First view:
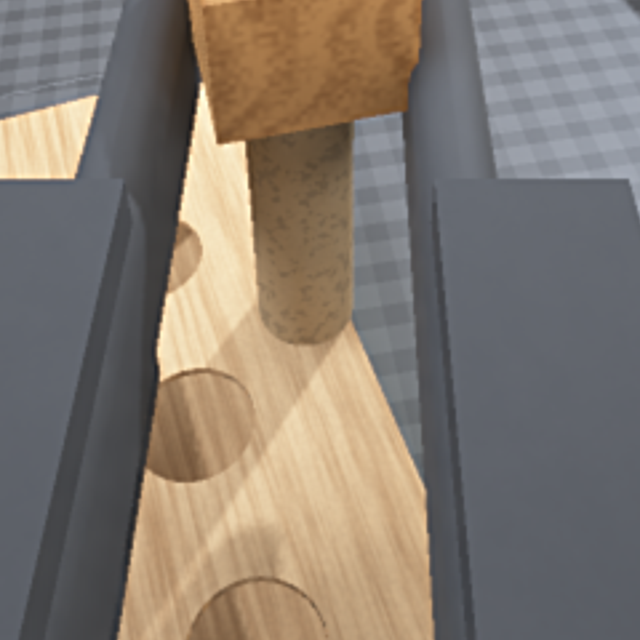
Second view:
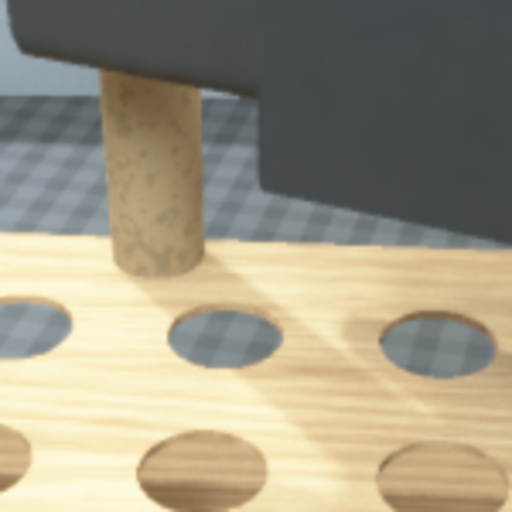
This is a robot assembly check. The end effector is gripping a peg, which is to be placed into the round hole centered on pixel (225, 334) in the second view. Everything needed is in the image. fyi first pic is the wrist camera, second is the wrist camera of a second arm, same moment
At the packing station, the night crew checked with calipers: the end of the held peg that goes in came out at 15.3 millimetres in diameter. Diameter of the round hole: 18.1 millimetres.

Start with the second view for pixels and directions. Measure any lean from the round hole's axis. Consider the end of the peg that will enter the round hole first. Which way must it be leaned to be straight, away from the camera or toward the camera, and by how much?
Away from the camera, 1.9°

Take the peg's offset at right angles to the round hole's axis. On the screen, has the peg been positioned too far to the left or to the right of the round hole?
It has been positioned too far to the left.

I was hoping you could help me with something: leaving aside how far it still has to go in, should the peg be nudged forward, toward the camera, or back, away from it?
forward
